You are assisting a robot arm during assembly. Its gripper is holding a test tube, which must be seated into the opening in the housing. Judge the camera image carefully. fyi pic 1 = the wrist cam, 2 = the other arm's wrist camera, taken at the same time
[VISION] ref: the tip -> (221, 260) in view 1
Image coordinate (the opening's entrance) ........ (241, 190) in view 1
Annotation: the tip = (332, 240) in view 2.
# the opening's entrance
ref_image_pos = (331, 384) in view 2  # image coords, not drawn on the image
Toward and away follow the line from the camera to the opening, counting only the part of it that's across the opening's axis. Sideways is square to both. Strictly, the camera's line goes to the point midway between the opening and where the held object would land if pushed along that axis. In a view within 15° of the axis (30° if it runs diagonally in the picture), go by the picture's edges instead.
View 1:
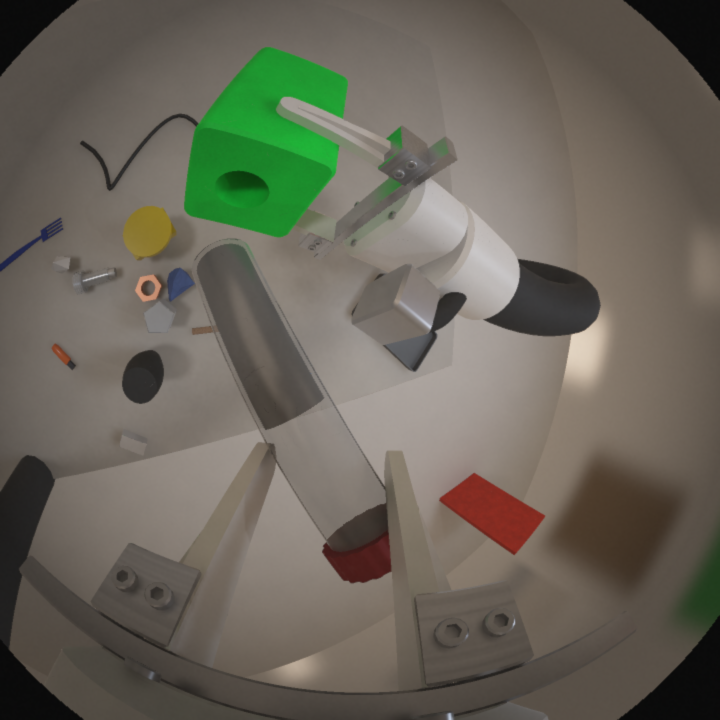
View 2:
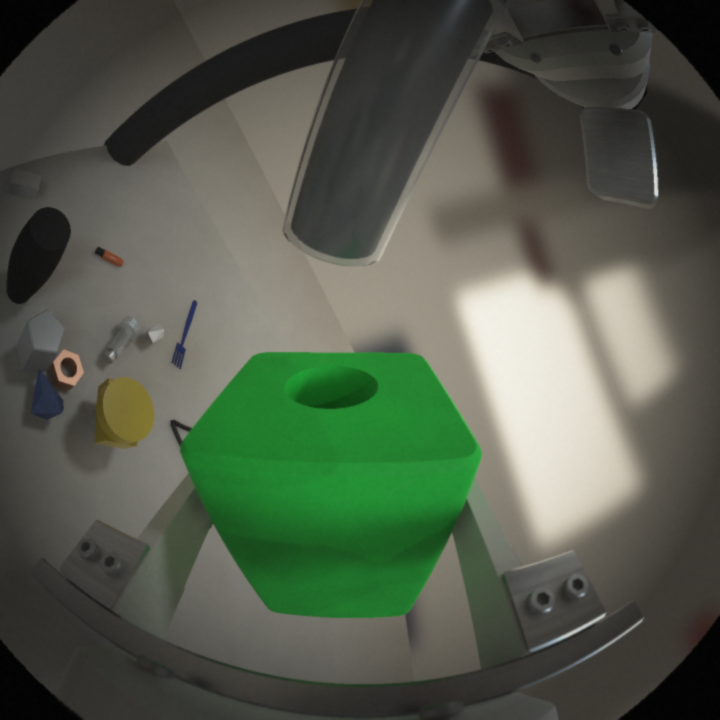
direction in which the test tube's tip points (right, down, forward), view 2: [-0.33, 0.62, 0.72]
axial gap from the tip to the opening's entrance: 37.6 mm
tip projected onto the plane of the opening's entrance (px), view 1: (242, 189)
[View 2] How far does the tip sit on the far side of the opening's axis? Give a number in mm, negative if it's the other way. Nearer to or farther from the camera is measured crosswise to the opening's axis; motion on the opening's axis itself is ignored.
-0.1
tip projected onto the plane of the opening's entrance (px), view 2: (333, 384)
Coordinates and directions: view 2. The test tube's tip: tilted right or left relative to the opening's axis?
left
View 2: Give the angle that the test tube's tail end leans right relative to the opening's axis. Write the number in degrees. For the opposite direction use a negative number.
17
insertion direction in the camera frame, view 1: [0.05, -0.98, 0.18]
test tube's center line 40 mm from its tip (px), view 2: (396, 79)
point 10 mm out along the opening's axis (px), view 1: (236, 207)
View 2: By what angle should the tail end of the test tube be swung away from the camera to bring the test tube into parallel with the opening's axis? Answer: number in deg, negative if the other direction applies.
29
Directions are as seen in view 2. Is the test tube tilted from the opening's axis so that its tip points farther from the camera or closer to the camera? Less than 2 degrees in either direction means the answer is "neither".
farther
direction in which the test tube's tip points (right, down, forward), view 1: [-0.51, -0.84, 0.19]
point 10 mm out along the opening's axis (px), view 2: (330, 349)
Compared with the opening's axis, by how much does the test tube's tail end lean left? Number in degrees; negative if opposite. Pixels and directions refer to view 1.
-27
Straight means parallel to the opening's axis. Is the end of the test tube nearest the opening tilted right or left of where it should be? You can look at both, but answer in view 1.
left
